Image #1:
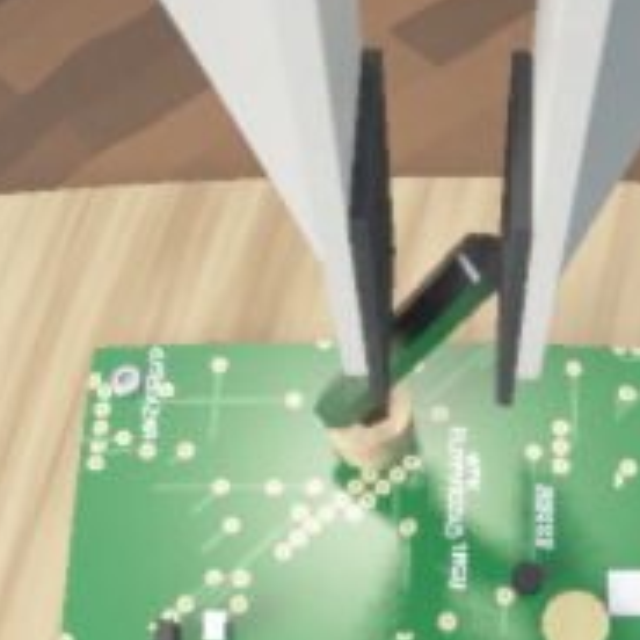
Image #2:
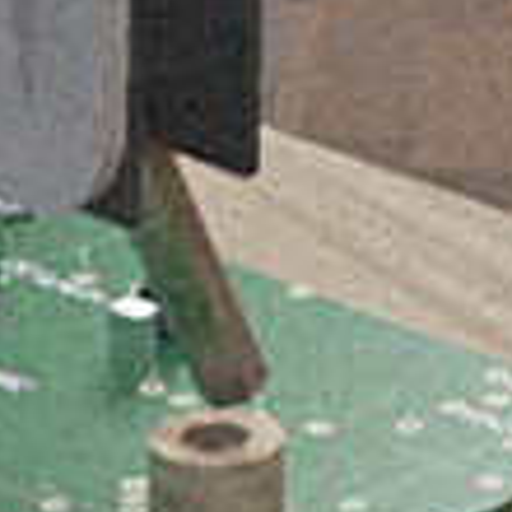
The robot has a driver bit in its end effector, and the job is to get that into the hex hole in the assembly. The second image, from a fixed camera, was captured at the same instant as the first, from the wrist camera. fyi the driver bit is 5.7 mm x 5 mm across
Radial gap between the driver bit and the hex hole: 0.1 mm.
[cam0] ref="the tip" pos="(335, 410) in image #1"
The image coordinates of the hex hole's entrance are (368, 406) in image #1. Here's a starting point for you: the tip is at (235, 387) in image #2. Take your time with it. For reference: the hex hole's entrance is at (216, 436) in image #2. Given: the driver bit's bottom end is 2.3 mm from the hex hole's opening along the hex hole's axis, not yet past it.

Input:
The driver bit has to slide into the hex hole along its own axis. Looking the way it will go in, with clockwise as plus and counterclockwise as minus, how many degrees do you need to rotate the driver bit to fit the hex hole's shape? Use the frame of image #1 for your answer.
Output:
-20°
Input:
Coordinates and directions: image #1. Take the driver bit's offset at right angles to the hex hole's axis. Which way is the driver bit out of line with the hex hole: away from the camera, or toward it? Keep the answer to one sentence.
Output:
It is out of line toward the camera.
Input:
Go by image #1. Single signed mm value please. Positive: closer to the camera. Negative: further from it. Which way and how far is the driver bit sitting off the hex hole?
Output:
1
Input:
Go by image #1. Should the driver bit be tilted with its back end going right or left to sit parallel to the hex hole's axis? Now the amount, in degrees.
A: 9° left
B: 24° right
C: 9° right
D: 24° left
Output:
D
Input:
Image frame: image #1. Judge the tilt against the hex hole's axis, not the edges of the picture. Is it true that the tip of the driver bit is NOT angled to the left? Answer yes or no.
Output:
no
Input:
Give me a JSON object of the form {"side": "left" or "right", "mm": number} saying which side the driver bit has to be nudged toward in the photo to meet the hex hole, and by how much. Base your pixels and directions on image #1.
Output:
{"side": "right", "mm": 4}
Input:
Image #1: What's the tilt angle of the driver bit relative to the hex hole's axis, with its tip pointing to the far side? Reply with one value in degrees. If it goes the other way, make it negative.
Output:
+8
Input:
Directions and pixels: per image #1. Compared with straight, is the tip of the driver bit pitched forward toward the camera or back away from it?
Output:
The tip is pitched back away from the camera.
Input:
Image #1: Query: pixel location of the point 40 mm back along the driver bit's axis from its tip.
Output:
(484, 259)
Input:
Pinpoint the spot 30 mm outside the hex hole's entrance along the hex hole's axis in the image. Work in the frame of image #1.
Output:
(343, 280)
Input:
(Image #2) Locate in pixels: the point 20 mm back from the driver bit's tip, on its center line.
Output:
(150, 193)
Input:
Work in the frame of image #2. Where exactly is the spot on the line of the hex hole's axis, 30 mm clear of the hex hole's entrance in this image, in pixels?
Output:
(218, 61)
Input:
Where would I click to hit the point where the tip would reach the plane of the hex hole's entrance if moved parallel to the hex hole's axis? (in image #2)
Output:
(235, 415)
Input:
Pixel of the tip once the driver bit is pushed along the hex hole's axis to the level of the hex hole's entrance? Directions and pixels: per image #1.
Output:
(337, 418)
